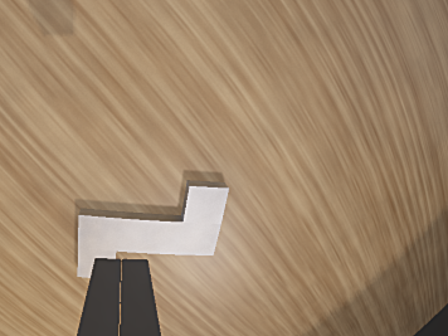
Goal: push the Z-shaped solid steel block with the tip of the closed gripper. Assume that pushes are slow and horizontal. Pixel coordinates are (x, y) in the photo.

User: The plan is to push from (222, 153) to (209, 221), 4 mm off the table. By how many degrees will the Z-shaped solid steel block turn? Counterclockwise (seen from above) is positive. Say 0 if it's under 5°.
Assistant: -22
